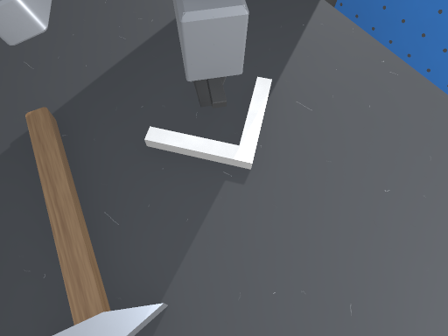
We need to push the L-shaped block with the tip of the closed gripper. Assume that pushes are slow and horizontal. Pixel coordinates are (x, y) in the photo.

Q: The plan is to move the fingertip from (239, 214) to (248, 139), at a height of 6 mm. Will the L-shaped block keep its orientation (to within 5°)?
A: No
